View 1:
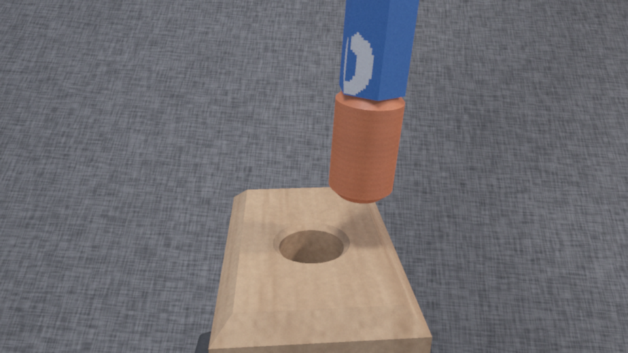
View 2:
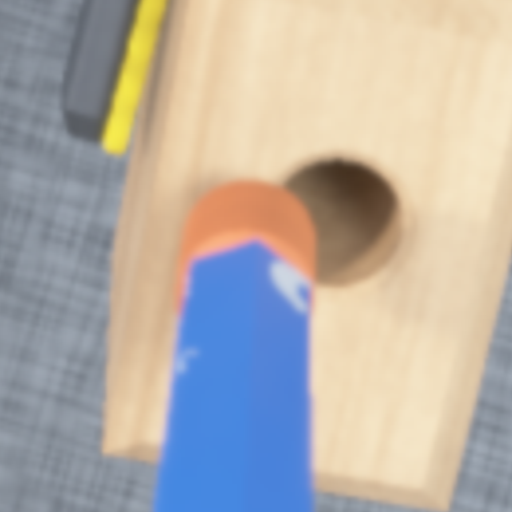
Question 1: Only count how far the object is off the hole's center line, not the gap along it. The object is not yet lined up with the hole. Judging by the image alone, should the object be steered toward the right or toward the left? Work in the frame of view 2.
Toward the right
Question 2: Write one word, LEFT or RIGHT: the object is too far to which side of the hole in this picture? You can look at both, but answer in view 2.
LEFT
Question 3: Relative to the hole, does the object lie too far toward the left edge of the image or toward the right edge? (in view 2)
It lies too far toward the left edge.
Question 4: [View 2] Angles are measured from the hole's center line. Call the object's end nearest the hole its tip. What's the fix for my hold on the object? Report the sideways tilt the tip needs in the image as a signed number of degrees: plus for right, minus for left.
-2°
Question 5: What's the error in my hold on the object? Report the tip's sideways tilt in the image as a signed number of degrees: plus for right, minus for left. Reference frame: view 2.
2°
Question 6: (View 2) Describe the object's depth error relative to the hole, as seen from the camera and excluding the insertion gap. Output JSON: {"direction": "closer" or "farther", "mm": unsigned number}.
{"direction": "closer", "mm": 2}
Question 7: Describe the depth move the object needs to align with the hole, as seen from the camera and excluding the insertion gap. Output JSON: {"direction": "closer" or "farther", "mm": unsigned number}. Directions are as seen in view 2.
{"direction": "farther", "mm": 2}
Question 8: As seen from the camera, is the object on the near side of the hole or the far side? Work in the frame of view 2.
near
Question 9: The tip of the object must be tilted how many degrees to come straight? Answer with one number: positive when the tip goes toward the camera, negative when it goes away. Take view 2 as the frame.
+3°
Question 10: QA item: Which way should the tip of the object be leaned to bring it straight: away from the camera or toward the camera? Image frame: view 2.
The tip should be leaned 3° toward the camera.
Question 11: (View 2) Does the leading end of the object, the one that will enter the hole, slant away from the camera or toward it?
away
